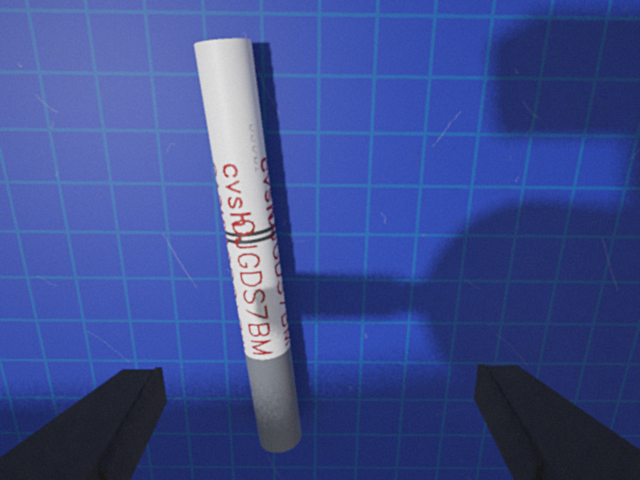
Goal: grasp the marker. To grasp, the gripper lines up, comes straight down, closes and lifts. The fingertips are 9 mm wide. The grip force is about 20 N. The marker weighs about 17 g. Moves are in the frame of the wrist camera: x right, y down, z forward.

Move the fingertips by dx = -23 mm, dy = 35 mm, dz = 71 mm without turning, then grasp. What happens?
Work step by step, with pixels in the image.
Open fingertips: [167, 416] and [350, 415]
Their height above the table: 7 mm
Way in: clear.
The fingers overlap it by 10 mm from their tips.
Width at the pads: 16 mm
Once gripped, the pads press on it head-on.
Weight: about 17 g
Center of mass: [256, 269], 61 mm horizontally from the middle of where it's gripped
The pads can hold that.
Answer: It's held firmly, and lifts cleanly.

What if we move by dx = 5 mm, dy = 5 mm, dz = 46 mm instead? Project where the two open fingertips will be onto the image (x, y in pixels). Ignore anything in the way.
[226, 356] and [441, 354]

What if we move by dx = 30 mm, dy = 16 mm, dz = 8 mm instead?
[298, 437] and [586, 434]
